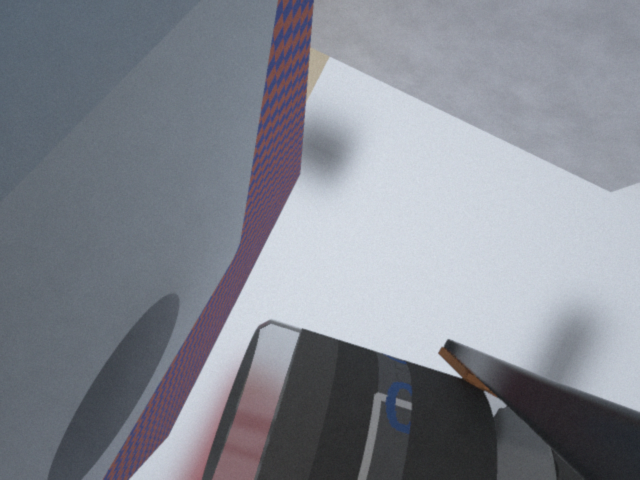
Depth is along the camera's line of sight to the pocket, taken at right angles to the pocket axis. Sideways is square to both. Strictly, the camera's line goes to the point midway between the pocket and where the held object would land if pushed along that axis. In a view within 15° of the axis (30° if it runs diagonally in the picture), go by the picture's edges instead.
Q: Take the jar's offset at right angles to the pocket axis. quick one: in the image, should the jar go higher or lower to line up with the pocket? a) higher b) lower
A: b

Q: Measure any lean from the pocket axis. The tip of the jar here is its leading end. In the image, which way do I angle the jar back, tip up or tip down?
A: Tip up

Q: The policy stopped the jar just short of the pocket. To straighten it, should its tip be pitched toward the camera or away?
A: Its tip should be pitched toward the camera.

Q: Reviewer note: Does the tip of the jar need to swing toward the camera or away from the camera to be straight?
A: The tip needs to swing 4° toward the camera.
